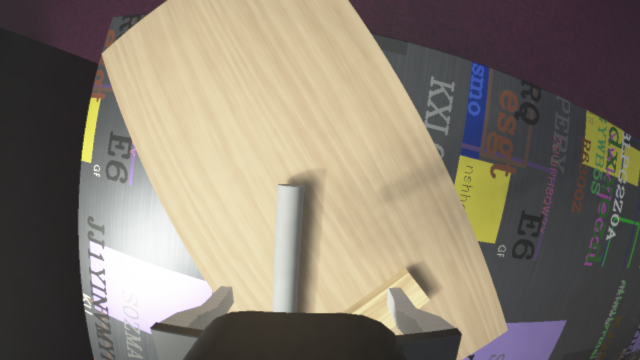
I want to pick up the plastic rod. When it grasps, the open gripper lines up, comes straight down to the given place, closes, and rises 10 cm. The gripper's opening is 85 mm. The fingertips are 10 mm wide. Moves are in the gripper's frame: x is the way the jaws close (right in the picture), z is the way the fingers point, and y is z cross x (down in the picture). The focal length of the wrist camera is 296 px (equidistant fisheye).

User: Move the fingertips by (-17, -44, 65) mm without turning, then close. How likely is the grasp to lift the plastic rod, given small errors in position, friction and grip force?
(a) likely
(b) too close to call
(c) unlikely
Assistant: c
